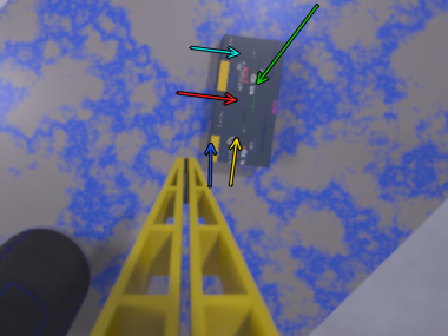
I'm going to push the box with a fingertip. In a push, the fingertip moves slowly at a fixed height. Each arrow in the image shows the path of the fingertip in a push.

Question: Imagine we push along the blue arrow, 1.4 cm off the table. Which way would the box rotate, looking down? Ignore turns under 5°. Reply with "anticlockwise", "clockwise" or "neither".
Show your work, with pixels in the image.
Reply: The push goes from (210, 186) to (210, 144).
In the image, it goes mostly up.
The center of mass is at (243, 101).
The push's line passes left of the center of mass.
Pushing up, left of the center of mass, turns it clockwise.
Answer: clockwise
